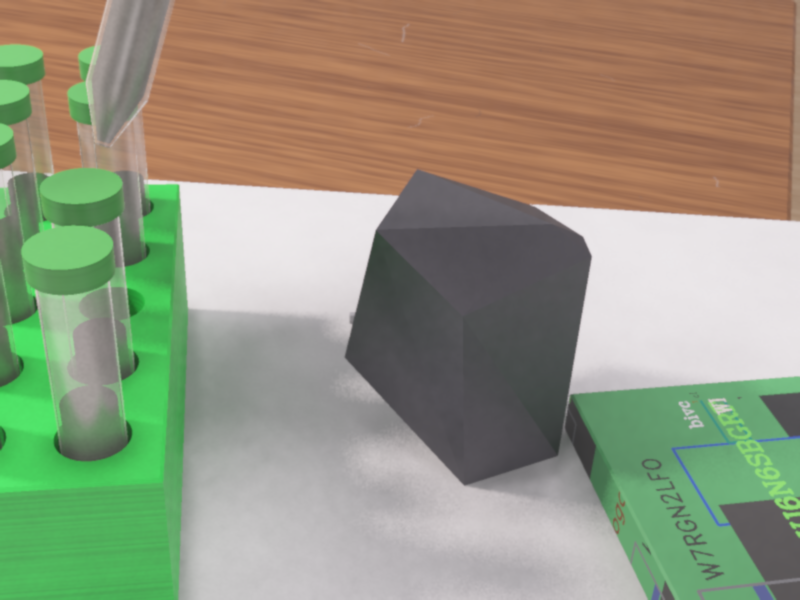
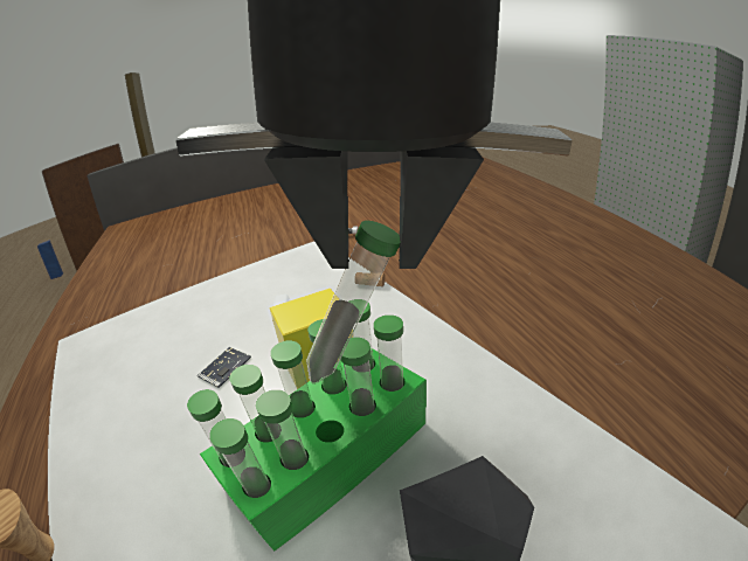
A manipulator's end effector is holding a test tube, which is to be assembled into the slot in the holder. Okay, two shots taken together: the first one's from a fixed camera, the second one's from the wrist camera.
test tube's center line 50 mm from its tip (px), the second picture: (352,295)
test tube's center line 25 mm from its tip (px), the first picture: (133,31)
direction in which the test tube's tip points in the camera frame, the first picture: [-0.30, 0.94, 0.16]
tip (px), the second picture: (313,381)
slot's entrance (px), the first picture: (112,303)
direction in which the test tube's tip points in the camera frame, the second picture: [-0.38, 0.80, 0.46]
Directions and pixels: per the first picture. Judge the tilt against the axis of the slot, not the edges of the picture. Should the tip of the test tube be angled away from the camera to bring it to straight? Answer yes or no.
yes
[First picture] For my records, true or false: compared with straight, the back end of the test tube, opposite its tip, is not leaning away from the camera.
False
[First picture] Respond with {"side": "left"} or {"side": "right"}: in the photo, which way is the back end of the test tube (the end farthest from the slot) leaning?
{"side": "right"}
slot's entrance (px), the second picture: (329,431)
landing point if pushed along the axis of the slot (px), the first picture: (120,311)
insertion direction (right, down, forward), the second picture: [0.08, 0.85, 0.51]
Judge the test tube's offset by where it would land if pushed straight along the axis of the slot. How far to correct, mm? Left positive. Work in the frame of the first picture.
1.8 mm
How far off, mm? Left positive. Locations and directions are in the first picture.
-1.8 mm
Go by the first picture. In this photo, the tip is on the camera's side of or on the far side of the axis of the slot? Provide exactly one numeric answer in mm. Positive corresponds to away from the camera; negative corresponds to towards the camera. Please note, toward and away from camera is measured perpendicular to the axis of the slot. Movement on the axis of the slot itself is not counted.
-3.7
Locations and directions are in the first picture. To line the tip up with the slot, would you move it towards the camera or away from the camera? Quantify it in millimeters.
away, 3.7 mm
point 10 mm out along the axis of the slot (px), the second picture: (326,419)
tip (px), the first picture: (102,145)
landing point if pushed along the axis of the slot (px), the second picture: (327,437)
